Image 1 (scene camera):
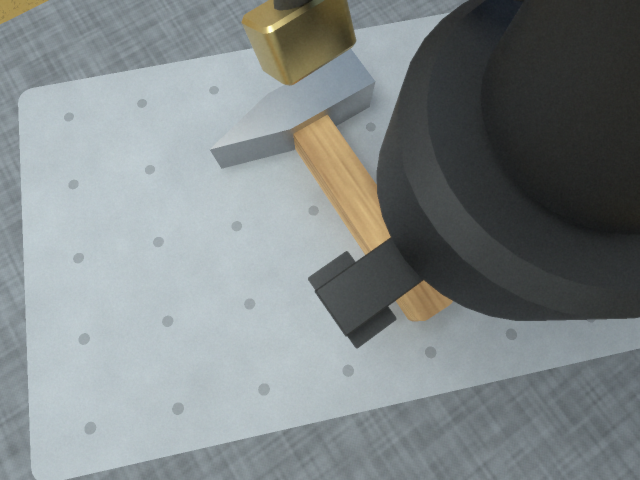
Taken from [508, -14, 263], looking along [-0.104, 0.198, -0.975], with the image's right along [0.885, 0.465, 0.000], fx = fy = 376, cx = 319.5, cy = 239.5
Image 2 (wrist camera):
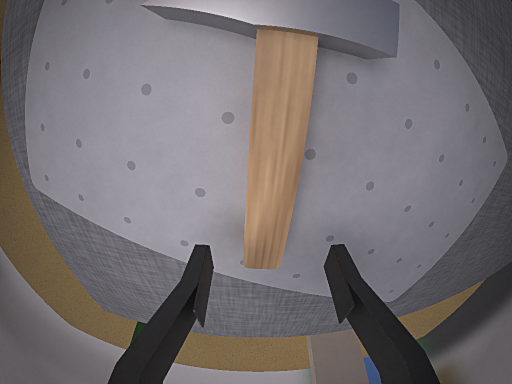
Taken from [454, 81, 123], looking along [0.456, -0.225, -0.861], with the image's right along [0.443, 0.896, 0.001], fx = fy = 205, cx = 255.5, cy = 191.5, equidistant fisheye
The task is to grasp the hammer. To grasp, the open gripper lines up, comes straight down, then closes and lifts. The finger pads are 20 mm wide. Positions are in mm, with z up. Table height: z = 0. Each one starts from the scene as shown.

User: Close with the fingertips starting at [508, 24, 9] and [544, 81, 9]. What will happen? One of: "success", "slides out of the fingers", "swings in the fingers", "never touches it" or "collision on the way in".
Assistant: swings in the fingers

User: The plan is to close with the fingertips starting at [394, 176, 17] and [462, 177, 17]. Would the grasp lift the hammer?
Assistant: No
